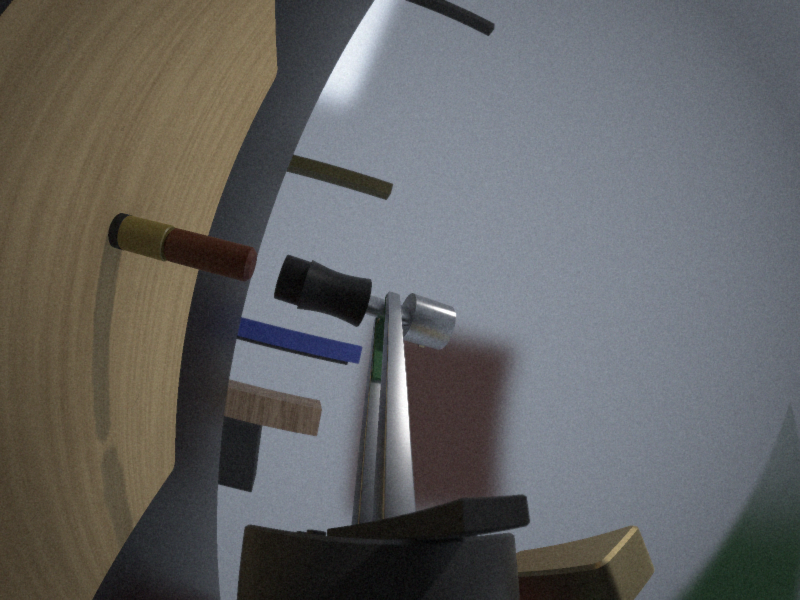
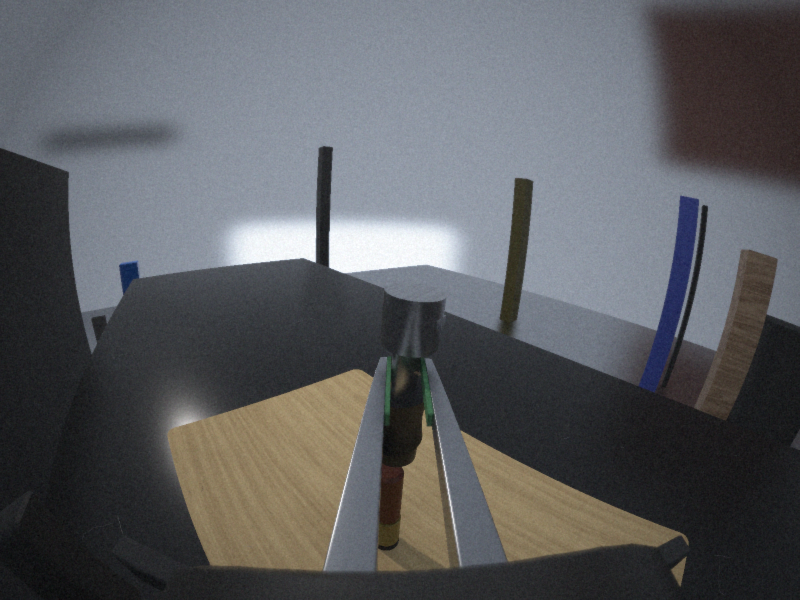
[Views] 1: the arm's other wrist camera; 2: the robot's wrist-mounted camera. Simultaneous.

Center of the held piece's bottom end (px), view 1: (280, 276)
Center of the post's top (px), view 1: (253, 265)
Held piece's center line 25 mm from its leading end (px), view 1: (332, 292)
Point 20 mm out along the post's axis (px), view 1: (294, 276)
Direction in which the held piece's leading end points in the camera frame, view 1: [-0.91, -0.30, -0.29]
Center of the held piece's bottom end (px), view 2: (394, 452)
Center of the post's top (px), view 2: (389, 470)
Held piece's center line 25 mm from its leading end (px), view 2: (399, 415)
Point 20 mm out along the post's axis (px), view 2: (390, 443)
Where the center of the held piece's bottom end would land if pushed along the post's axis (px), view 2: (393, 469)
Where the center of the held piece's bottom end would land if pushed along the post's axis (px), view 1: (253, 269)
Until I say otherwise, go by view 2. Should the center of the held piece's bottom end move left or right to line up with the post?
Left
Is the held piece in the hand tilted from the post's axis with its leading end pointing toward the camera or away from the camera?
Away
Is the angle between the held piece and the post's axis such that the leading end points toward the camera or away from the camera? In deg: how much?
2° away
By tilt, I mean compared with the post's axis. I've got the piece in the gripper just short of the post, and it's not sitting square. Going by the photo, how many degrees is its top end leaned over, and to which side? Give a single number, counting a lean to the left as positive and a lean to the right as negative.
-3°
